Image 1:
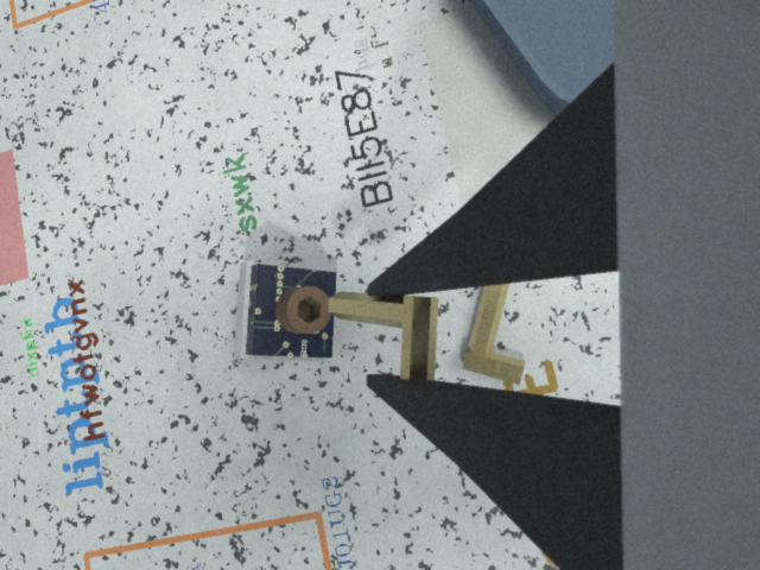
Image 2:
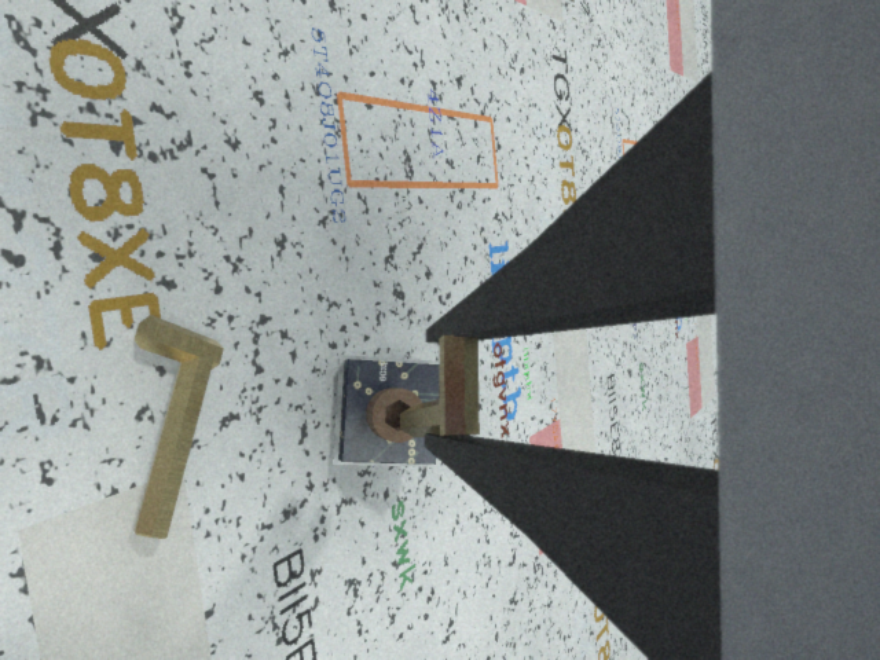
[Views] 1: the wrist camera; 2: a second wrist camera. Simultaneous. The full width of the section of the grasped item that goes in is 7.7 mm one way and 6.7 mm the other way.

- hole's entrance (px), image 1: x=309, y=309
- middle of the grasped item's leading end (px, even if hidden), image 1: x=338, y=305
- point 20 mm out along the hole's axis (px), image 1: x=337, y=307
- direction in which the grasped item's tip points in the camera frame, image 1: [-0.49, -0.02, 0.87]
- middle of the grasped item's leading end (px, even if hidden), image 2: x=413, y=421
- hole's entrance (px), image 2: x=399, y=415
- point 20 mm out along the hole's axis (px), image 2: x=416, y=418
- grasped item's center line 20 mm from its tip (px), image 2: x=432, y=418
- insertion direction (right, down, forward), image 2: [-0.26, 0.08, 0.96]
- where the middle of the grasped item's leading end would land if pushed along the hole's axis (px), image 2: x=397, y=418
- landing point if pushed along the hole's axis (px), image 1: x=311, y=307

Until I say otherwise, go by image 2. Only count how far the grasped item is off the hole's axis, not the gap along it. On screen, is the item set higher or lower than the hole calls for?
lower

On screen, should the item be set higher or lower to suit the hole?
higher

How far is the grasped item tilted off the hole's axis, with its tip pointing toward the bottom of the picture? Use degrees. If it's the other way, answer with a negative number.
4

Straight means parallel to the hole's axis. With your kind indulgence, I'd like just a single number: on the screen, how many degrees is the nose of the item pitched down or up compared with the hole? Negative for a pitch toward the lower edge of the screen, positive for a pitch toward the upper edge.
-4°
